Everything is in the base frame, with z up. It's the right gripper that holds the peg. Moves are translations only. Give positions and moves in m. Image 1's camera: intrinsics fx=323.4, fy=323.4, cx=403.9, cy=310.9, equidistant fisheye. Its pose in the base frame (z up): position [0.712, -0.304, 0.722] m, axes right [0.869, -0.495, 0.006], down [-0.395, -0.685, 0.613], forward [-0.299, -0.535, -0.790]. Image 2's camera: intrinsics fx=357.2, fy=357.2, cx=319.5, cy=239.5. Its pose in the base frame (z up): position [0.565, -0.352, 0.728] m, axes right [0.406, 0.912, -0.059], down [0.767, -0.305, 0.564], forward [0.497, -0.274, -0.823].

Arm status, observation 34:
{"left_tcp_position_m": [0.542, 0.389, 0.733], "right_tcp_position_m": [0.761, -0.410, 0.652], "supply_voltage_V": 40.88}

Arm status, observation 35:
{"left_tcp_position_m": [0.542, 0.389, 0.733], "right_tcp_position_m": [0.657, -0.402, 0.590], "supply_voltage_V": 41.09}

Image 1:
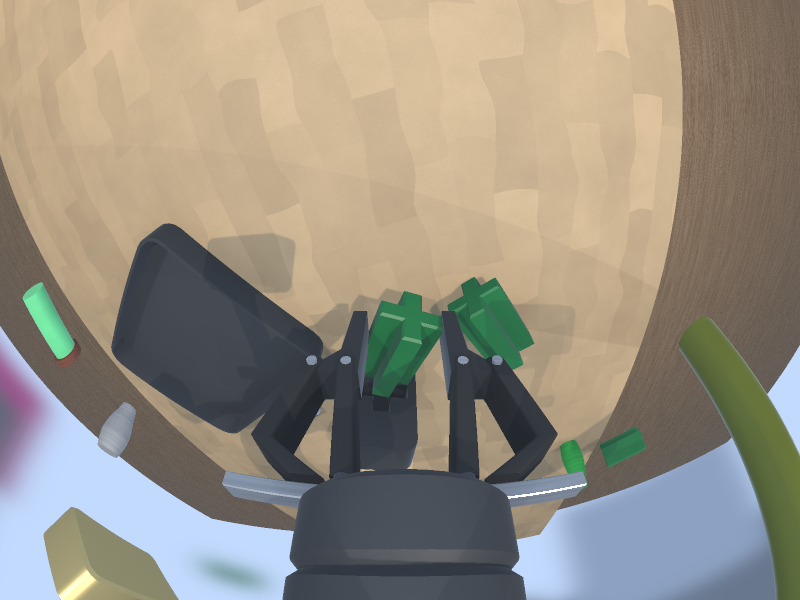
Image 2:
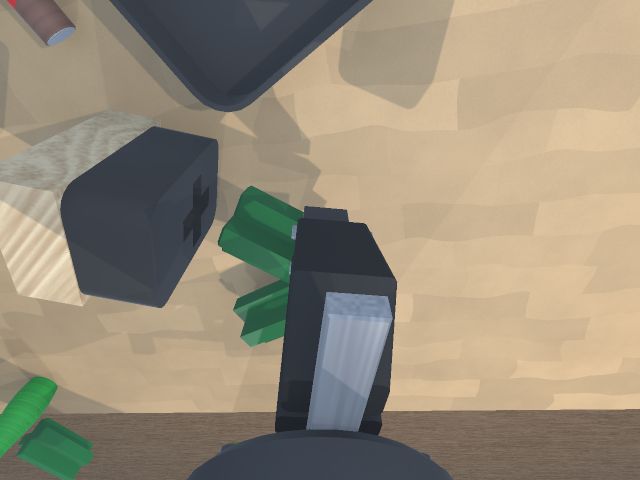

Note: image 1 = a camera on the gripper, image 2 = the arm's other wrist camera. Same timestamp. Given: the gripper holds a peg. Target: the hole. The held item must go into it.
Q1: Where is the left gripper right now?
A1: [0.542, 0.389, 0.733]
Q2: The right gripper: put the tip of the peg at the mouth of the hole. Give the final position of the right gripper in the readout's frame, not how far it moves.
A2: [0.648, -0.417, 0.590]
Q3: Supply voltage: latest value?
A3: 41.09 V
